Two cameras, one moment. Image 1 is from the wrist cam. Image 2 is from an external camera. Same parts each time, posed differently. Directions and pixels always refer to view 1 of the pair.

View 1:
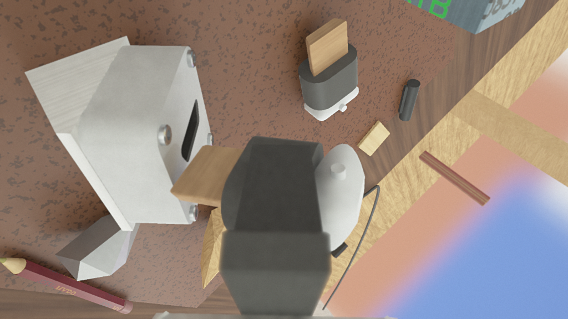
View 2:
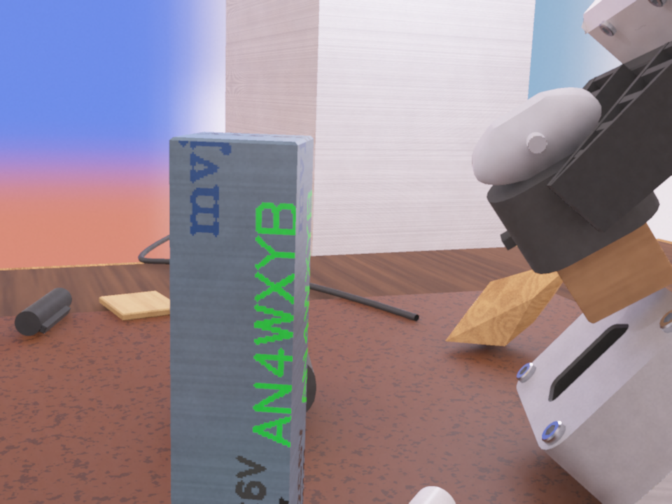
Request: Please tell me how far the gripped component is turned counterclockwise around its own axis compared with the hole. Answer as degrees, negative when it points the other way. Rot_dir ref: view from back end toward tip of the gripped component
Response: -8.2
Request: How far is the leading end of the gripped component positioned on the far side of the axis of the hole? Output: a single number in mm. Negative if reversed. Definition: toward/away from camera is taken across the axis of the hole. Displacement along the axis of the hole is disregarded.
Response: -14
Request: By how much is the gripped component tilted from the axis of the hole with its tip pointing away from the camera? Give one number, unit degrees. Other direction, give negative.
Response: 15.4

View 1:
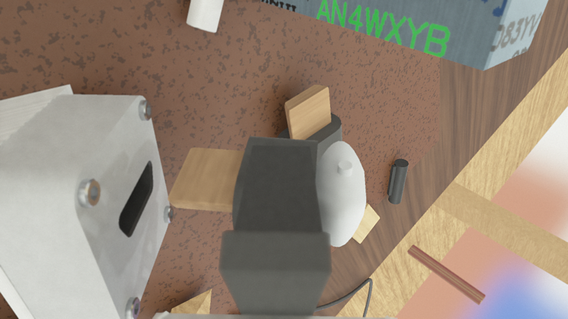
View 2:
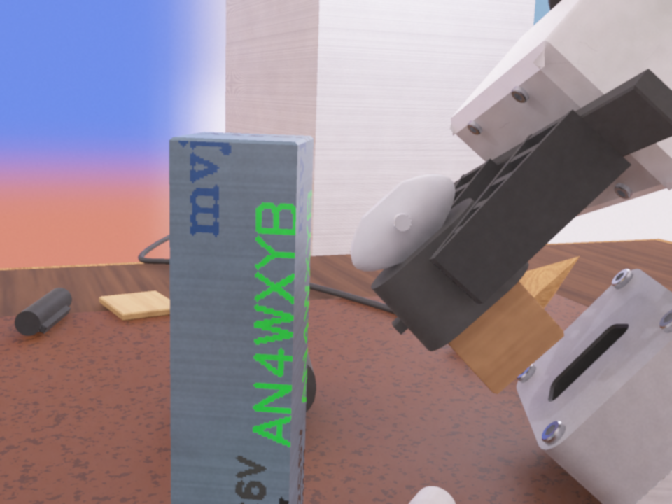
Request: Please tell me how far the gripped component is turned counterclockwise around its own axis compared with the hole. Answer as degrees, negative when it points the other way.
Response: 6.6
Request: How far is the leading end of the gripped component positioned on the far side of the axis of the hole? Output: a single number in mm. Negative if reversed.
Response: 9
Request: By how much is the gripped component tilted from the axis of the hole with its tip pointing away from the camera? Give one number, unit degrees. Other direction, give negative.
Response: 4.4

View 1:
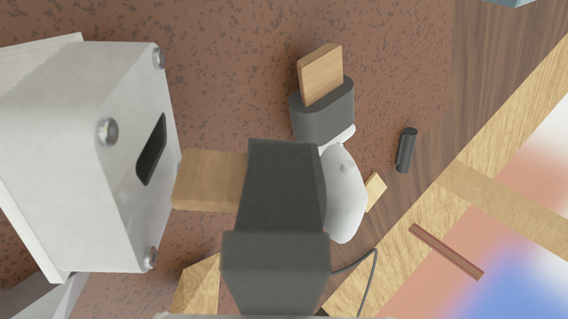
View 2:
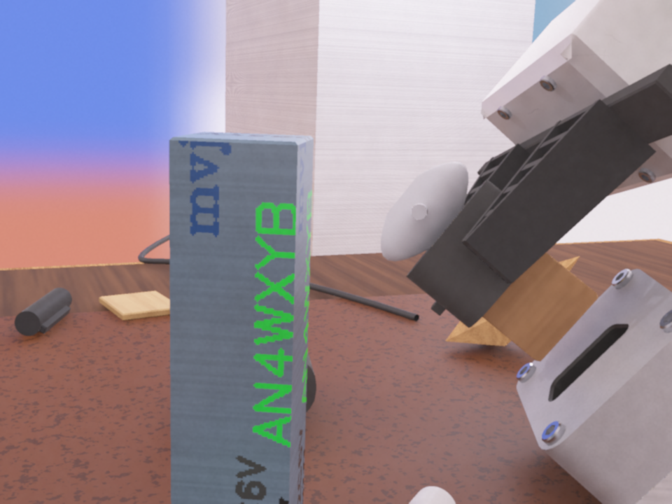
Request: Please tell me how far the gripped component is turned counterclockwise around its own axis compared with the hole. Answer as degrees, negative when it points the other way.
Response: -1.1
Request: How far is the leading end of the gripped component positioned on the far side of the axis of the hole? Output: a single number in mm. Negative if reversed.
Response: 4
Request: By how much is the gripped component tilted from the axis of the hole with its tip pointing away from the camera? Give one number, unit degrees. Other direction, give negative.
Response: -7.4

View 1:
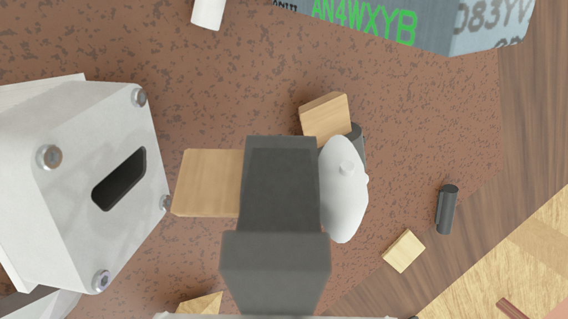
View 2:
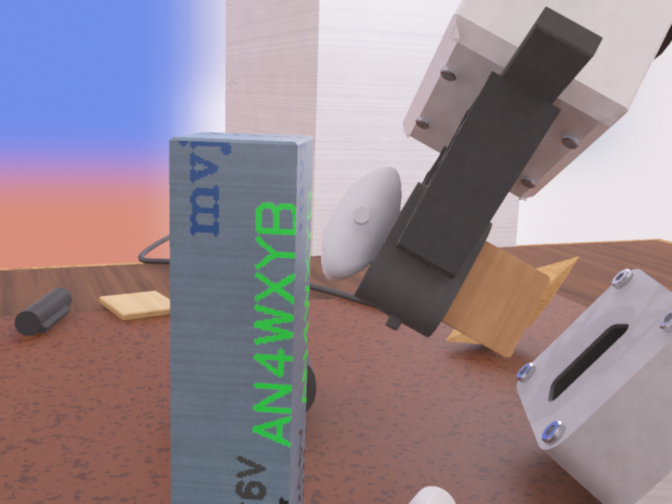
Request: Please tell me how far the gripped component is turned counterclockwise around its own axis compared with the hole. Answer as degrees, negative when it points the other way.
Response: 20.1
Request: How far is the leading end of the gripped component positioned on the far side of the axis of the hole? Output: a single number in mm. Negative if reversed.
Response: 3
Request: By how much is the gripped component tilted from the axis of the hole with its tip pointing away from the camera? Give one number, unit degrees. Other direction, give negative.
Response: -12.2

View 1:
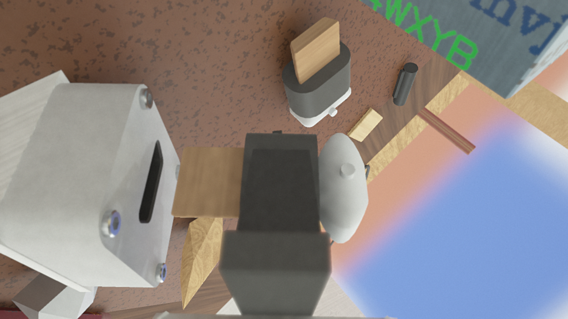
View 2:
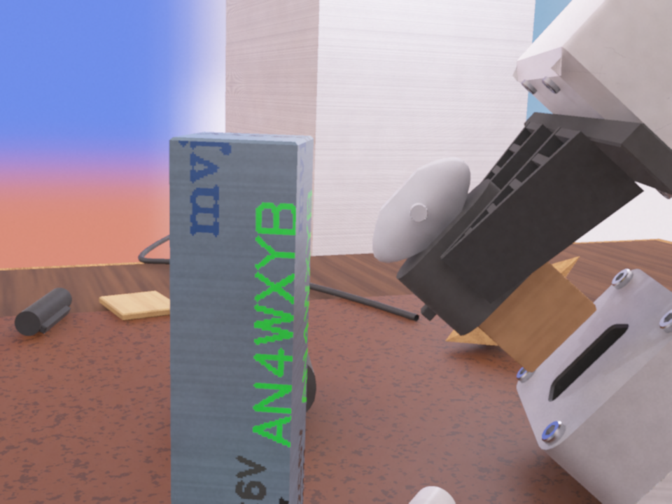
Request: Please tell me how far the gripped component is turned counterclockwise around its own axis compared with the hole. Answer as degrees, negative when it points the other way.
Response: 0.0
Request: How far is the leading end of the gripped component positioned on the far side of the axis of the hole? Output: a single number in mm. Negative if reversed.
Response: 0
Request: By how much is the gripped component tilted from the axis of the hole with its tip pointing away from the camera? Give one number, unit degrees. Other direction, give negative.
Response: 0.0

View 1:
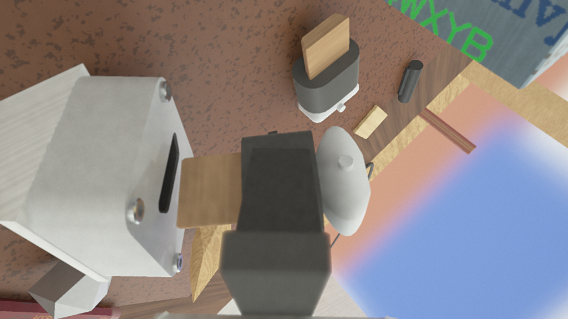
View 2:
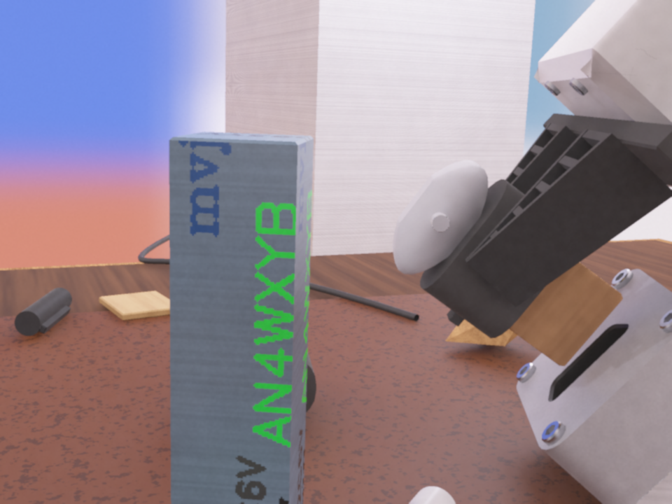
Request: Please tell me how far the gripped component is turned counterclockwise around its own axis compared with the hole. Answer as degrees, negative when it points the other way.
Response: 0.0
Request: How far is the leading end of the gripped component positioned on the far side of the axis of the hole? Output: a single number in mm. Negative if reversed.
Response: -2
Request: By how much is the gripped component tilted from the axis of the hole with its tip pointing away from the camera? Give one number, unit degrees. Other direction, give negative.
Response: 1.6
